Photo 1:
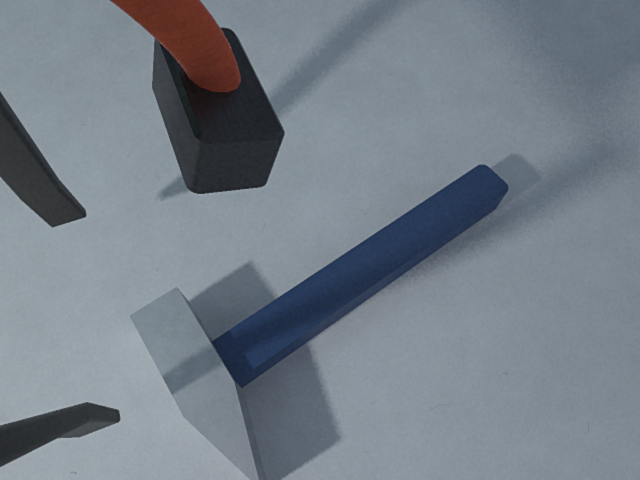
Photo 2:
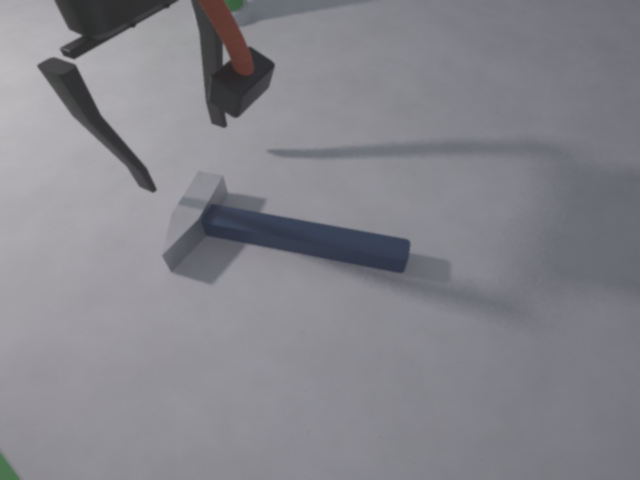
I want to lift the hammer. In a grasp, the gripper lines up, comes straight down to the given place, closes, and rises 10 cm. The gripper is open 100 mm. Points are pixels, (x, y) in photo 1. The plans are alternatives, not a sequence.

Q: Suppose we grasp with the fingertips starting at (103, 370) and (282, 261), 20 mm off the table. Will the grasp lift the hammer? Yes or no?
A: Yes

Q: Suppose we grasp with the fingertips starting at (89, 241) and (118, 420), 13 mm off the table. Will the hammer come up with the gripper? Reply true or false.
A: false

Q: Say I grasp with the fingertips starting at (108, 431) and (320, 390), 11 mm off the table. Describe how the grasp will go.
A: It's held firmly, and lifts cleanly.

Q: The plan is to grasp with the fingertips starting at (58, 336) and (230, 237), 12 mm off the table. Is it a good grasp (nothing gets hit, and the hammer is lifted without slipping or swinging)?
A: No.
